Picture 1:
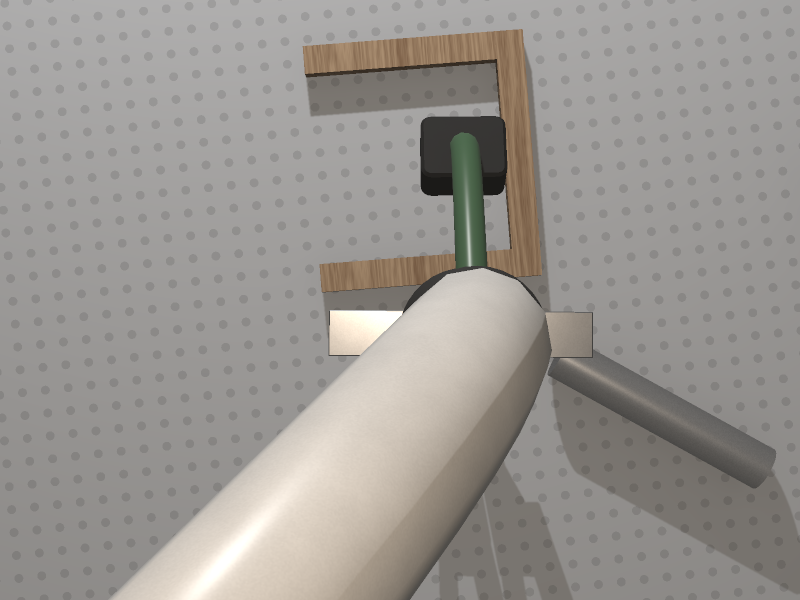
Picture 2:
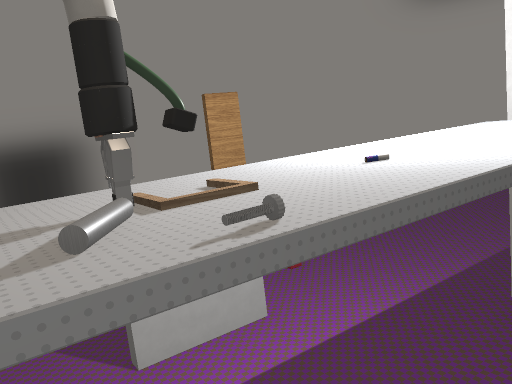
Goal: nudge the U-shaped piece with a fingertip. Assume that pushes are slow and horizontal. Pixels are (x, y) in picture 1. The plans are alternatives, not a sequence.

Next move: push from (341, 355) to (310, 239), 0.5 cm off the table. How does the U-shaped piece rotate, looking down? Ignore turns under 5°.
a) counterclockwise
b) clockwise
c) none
b

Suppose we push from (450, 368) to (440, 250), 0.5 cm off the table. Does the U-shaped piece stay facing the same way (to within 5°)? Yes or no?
Yes

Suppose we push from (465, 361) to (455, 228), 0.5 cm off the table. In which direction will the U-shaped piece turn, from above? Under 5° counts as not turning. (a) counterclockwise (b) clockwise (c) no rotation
c

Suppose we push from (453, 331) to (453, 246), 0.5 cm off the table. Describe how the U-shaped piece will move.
It slides along with almost no turn.
